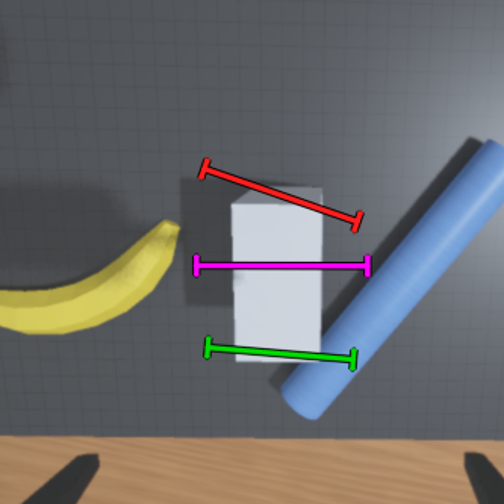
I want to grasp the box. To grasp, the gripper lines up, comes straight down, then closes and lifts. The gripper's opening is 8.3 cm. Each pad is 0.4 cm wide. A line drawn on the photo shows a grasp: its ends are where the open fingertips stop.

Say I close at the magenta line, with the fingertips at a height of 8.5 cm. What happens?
It's held firmly, and lifts cleanly.
